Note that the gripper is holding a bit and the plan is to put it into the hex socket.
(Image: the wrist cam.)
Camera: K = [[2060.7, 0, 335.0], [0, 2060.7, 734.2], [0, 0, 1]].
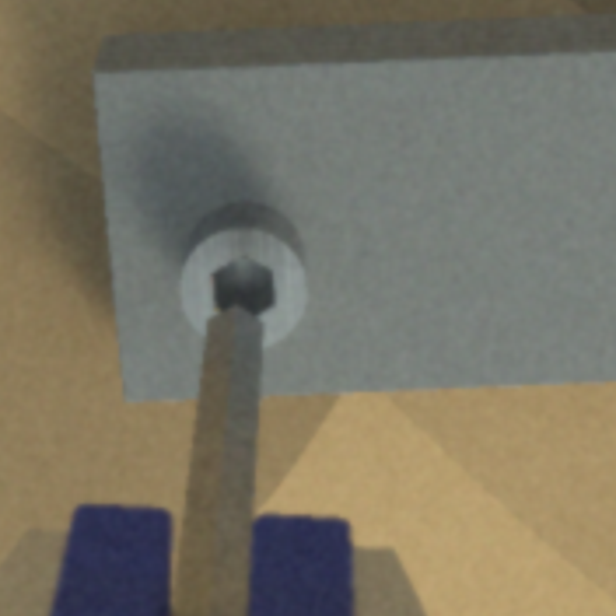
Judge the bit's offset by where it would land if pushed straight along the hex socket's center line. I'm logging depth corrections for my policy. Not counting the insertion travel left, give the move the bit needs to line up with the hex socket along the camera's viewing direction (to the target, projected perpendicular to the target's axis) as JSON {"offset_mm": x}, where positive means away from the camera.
{"offset_mm": 1}
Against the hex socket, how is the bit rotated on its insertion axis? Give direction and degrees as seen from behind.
Clockwise 5.9°
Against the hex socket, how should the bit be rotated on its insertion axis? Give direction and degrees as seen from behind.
Anticlockwise 5.9°
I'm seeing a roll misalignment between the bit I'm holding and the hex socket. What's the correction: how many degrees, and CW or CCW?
5.9° CCW
